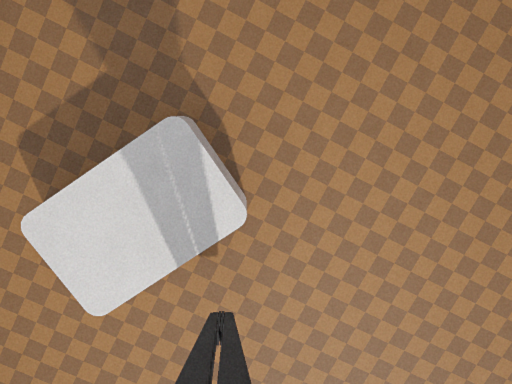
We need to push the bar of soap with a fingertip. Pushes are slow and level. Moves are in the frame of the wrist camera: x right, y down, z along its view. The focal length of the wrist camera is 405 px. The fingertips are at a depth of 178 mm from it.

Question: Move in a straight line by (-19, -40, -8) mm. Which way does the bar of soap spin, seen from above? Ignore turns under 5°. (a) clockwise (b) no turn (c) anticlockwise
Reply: c
